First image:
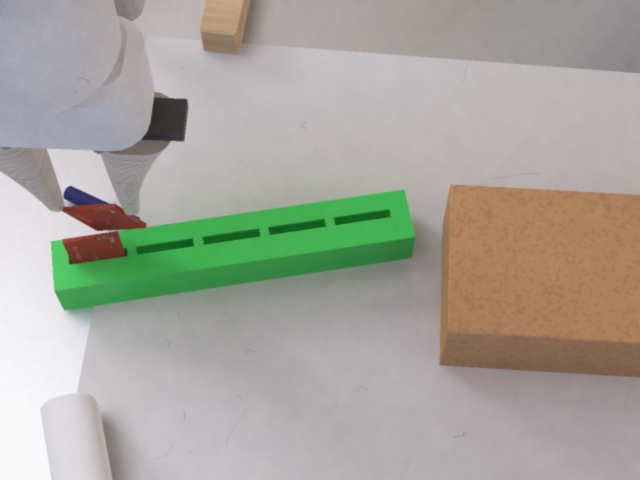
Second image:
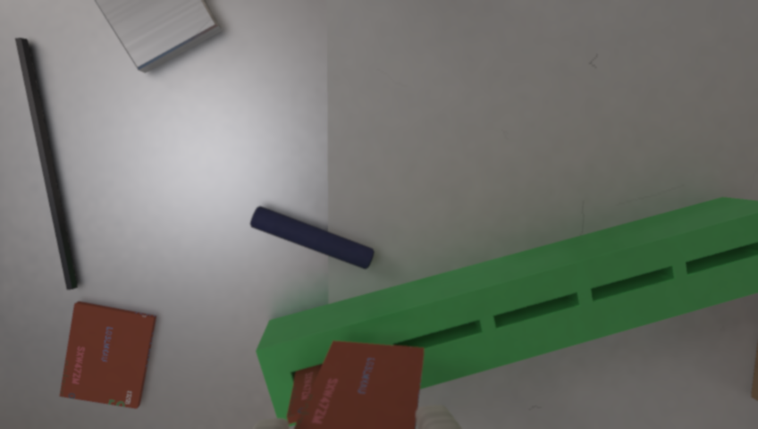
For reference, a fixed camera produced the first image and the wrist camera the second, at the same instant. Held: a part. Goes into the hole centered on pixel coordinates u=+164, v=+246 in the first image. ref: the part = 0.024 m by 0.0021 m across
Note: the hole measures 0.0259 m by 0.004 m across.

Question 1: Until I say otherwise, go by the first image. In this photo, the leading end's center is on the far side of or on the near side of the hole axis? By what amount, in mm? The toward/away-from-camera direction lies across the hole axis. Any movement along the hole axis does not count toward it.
Far side, 10.1 mm
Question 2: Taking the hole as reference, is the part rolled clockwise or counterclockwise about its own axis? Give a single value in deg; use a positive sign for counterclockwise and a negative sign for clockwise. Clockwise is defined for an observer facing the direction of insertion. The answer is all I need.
-12
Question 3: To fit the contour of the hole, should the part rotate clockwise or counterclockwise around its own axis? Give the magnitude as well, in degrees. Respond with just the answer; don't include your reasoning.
Counterclockwise, 12°
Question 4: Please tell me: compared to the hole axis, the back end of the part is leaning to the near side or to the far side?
Near side
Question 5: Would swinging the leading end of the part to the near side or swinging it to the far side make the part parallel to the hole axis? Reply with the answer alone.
Near side
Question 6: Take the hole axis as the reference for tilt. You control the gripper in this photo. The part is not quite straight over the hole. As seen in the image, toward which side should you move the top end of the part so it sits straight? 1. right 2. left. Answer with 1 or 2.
1
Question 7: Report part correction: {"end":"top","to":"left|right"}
{"end":"top","to":"right"}
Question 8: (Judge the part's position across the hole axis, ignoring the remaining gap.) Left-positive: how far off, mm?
15.7 mm
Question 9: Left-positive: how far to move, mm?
-15.7 mm
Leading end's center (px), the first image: (121, 227)
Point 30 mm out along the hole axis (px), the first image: (156, 215)
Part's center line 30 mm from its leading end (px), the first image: (90, 208)
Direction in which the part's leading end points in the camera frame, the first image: [0.28, 0.25, 0.93]
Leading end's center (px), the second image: (377, 347)
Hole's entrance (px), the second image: (438, 338)
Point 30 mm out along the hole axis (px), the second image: (470, 398)
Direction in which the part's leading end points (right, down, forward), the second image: [0.18, -0.34, 0.92]
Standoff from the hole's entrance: 9.9 mm
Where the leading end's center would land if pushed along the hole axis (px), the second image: (374, 331)
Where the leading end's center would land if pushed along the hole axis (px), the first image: (125, 237)
